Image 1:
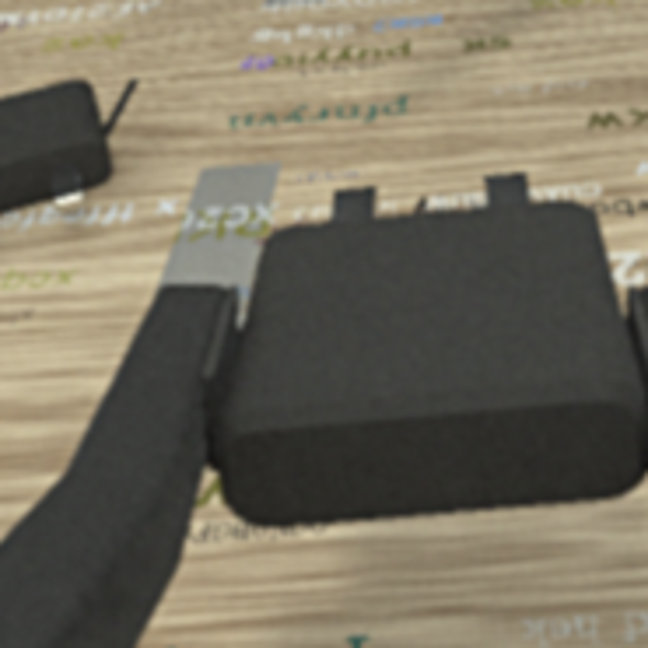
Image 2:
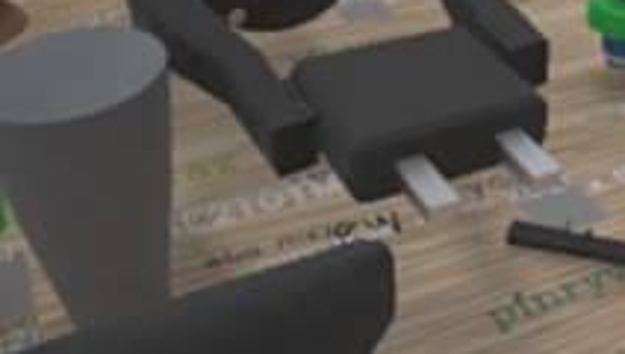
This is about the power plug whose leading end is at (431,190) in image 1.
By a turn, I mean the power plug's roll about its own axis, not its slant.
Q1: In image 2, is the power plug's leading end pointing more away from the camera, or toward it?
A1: toward
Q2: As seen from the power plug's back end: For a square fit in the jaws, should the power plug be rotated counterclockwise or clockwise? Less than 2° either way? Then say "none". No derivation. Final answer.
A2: clockwise
